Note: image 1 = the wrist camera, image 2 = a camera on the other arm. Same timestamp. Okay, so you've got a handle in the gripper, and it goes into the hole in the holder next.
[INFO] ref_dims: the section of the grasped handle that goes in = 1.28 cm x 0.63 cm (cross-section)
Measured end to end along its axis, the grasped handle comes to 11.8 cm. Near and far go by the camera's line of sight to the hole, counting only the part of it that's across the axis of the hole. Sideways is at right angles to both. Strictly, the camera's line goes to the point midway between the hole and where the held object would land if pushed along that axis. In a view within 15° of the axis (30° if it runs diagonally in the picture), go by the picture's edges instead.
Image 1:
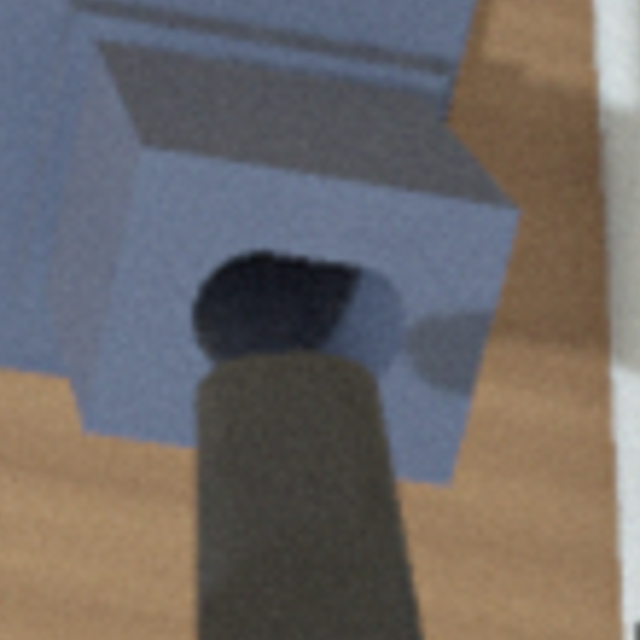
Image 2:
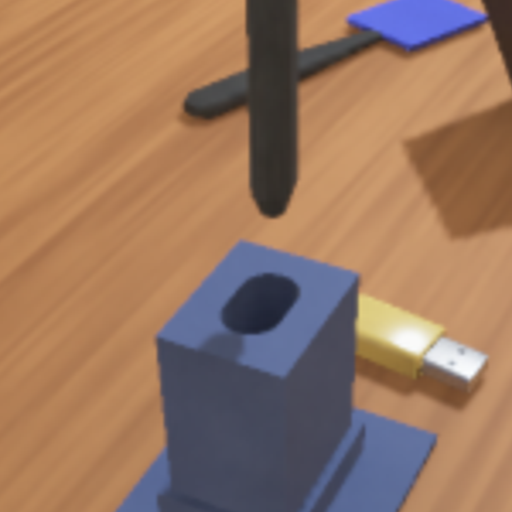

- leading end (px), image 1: (285, 378)
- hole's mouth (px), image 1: (300, 322)
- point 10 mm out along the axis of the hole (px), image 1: (323, 366)
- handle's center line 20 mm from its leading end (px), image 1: (296, 498)
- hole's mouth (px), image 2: (260, 303)
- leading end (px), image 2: (275, 207)
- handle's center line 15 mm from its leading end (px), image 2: (274, 118)
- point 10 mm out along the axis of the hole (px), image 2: (259, 253)
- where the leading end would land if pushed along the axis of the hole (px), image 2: (276, 290)
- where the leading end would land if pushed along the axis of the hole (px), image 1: (249, 304)

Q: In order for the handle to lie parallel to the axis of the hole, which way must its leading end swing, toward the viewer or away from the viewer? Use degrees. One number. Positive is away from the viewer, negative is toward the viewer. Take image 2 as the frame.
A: +7.6

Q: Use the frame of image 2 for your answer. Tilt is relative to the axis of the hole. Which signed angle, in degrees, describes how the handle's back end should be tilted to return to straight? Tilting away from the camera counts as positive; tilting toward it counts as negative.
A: -7.6°

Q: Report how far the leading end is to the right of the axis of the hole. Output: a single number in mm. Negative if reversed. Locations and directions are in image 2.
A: +3

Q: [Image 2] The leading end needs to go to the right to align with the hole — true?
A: no

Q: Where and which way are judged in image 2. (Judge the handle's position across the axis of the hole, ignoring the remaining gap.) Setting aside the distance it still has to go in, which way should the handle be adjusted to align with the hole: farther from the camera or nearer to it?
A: Nearer

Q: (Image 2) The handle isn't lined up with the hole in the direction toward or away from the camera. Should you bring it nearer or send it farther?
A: Nearer

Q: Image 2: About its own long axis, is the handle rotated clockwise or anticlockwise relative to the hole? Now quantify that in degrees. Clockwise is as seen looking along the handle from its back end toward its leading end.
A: anticlockwise, 14.5 deg

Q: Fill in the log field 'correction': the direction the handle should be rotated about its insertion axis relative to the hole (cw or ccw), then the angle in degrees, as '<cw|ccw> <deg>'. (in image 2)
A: cw 14.5

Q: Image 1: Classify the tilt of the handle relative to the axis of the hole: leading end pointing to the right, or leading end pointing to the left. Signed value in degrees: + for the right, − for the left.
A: +7.5

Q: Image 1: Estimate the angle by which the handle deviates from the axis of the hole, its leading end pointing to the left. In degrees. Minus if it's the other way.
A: -7.5
